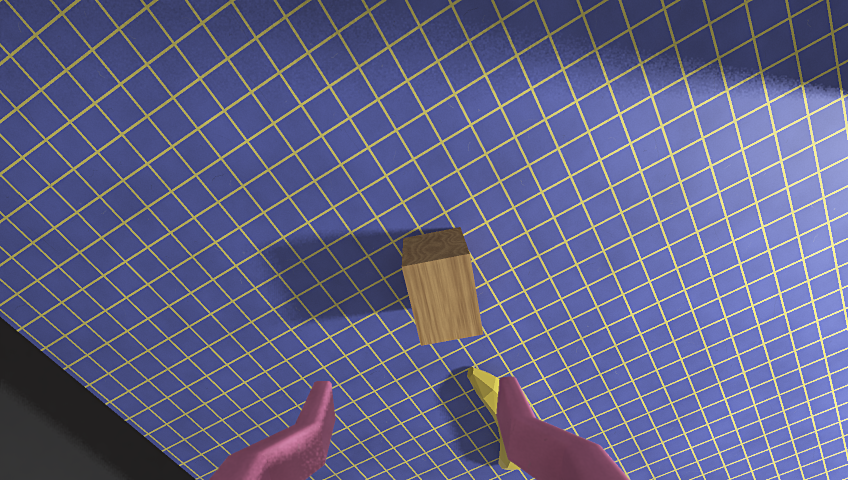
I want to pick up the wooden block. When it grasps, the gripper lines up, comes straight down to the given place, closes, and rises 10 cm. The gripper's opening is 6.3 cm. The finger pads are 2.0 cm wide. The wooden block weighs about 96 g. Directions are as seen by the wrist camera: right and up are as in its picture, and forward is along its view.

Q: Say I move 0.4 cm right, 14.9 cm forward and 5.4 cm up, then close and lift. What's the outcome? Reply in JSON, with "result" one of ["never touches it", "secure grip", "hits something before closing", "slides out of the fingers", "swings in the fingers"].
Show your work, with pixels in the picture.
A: Open fingertips: [384, 250] and [465, 249]
Their height above the table: 1.2 cm
Way in: a finger hits the wooden block at [475, 285].
Answer: {"result": "hits something before closing"}

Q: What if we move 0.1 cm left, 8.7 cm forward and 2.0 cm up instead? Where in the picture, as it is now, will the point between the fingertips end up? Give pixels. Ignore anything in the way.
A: [418, 307]

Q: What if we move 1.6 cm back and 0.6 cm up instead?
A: [415, 401]

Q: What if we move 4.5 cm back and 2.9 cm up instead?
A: [412, 359]

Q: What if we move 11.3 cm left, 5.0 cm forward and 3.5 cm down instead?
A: [198, 427]

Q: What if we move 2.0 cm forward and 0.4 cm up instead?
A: [417, 372]

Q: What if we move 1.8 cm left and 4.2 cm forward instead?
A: [382, 364]

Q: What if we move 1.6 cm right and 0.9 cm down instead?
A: [458, 422]
